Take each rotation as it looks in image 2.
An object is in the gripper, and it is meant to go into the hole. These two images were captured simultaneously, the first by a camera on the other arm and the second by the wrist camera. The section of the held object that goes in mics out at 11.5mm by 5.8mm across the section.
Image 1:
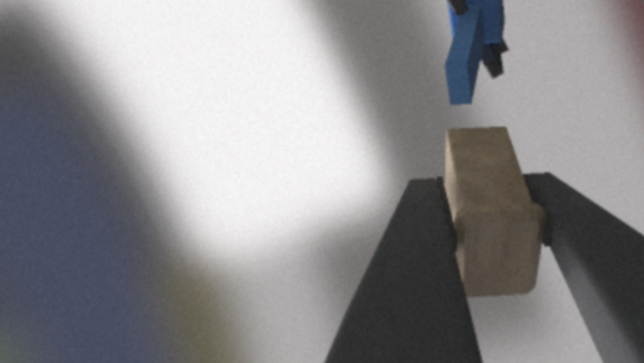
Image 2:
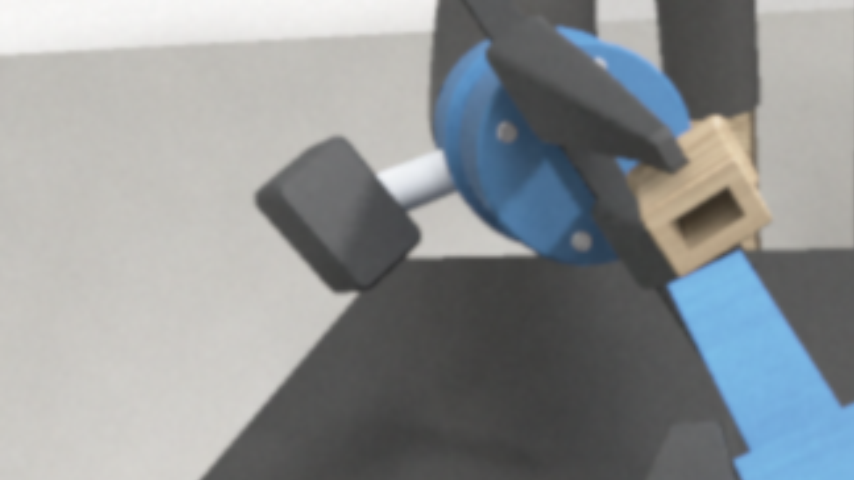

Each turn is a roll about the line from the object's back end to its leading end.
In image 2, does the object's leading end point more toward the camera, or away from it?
away
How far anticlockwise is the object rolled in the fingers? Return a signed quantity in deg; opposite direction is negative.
19
